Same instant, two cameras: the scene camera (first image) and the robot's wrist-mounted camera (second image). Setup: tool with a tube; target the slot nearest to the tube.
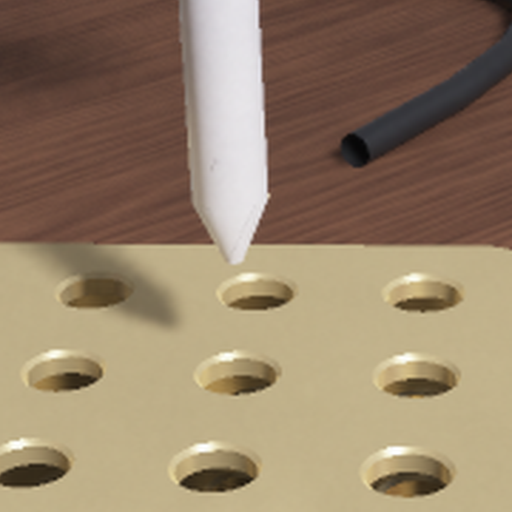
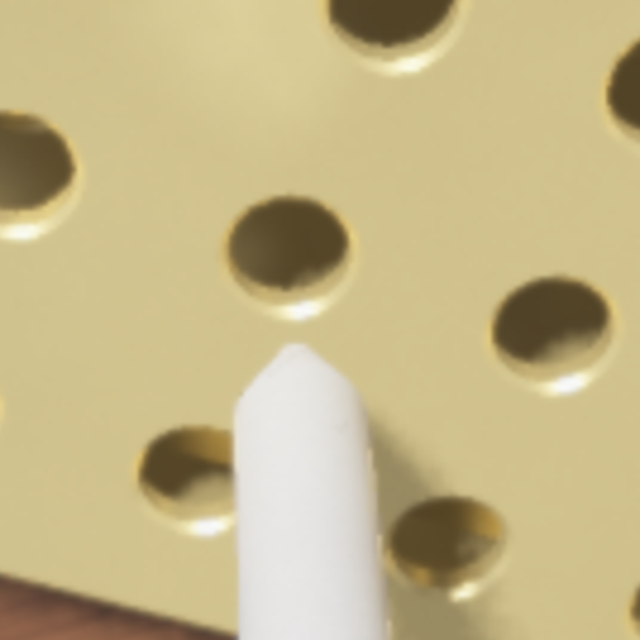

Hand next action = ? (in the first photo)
Move the tube 1.3 mm to the far side. Then slide it straight in.
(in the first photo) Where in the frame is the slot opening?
(237, 372)
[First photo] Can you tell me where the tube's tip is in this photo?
(233, 259)
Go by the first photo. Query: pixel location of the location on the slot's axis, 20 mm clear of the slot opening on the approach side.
(228, 223)
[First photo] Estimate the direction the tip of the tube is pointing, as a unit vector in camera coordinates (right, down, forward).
[0.07, 0.91, 0.42]
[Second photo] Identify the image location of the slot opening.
(289, 257)
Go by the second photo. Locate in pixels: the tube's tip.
(296, 356)
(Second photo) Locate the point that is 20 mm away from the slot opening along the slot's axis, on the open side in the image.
(299, 406)
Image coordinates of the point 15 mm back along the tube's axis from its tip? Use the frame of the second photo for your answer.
(305, 484)
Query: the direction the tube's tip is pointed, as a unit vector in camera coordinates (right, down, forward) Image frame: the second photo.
[-0.03, -0.57, 0.82]
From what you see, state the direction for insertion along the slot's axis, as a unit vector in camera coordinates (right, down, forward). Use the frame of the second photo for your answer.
[-0.03, -0.57, 0.82]
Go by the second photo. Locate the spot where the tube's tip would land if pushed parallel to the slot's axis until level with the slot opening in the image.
(288, 241)
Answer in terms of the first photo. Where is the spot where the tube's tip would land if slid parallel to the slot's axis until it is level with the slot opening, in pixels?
(240, 378)
